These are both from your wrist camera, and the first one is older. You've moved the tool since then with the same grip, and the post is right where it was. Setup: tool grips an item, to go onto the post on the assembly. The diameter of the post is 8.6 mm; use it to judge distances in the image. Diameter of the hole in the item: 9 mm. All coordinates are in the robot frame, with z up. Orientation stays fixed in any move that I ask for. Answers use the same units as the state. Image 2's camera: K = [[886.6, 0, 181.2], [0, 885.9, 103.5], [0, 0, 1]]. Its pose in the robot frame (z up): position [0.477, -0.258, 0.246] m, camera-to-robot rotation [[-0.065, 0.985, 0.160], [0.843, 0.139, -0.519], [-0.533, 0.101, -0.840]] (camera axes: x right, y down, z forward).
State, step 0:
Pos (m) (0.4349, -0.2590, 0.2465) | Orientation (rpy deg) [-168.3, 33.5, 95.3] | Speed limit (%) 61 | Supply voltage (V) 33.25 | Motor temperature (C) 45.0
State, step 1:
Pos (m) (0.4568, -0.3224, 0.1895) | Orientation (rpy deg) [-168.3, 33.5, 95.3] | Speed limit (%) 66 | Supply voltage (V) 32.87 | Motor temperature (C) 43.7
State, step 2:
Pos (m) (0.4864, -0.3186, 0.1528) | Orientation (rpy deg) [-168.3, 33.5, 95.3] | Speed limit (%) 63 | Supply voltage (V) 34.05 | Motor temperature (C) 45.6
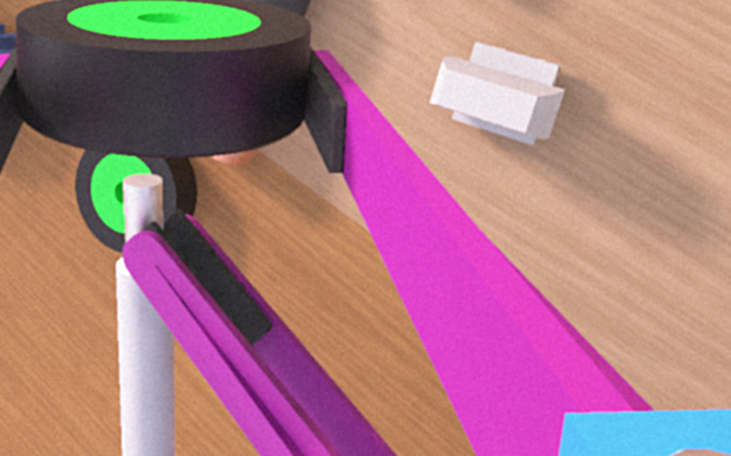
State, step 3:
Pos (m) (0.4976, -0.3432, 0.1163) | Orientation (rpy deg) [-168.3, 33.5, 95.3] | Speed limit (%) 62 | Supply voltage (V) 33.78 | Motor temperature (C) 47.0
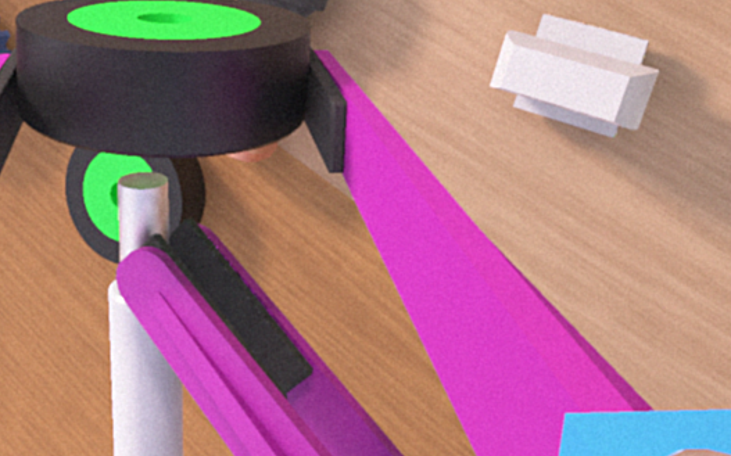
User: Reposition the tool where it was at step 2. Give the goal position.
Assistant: (0.4864, -0.3186, 0.1528)
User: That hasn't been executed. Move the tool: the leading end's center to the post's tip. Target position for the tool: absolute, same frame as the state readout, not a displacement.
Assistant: (0.5101, -0.3462, 0.1164)
